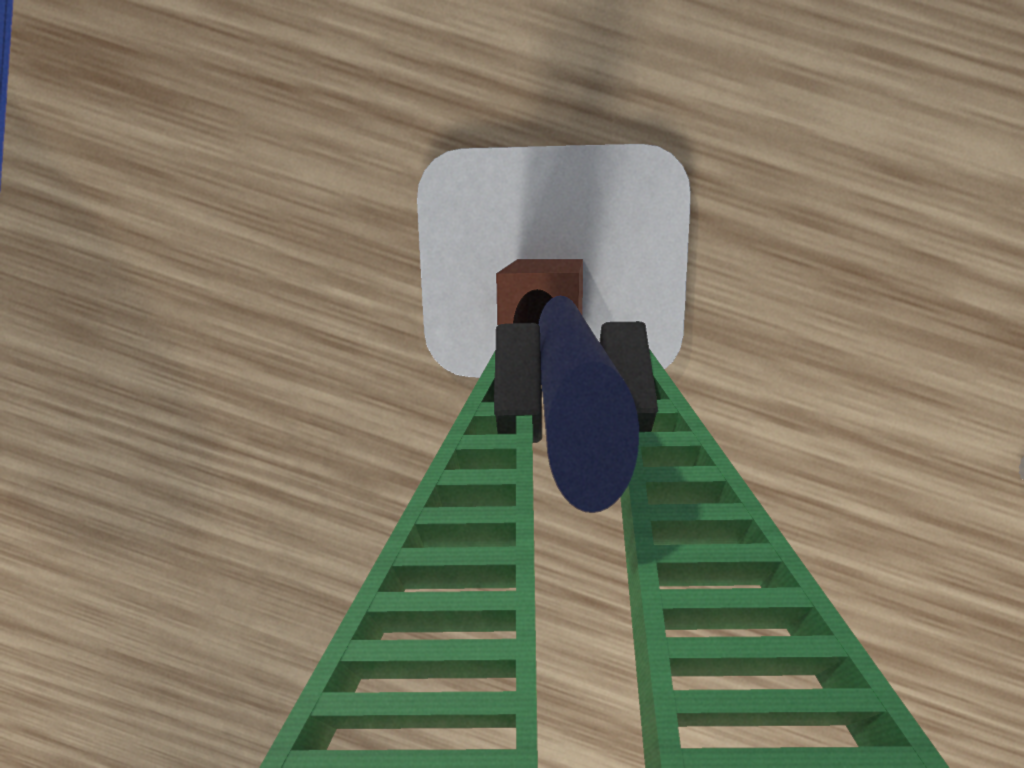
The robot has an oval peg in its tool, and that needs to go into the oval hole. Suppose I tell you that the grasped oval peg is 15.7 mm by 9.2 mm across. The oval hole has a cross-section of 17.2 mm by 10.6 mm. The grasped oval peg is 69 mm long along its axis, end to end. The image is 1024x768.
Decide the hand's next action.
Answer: Swing the oval peg's tail end 6° to the left and 3° toward the bottom of the picture, pivoting on its tip. Shift the oval peg 5.2 mm to the left. Then push it straight in.
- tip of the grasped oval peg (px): (560, 334)
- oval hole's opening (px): (537, 329)
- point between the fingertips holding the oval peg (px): (569, 339)
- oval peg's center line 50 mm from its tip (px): (578, 393)
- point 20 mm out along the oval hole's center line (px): (527, 350)
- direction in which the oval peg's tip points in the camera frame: [0.02, -0.22, 0.98]
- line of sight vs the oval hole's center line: 12°

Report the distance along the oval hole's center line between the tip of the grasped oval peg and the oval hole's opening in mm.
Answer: Hard to tell when looking along the axis: roughly 0 to 11 mm. A look from the side would settle it.
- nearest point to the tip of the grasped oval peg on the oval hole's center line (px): (535, 335)
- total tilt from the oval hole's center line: 6°
